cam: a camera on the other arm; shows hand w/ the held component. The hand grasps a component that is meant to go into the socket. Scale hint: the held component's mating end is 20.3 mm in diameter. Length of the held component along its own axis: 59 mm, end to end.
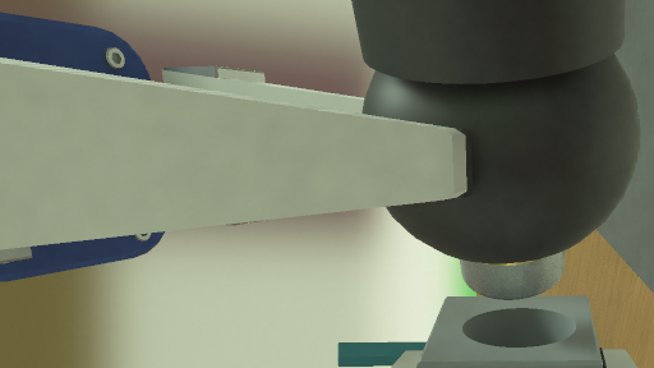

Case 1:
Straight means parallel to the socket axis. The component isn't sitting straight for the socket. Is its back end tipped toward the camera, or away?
Toward

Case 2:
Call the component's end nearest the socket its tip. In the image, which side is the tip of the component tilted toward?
Right

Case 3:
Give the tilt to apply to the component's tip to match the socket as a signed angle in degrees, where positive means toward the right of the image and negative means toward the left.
-3°

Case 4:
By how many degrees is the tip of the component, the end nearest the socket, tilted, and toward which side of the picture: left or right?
3° to the right

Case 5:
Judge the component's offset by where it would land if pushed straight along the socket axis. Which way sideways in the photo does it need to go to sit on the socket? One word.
right

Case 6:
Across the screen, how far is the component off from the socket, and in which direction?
0.9 mm to the left
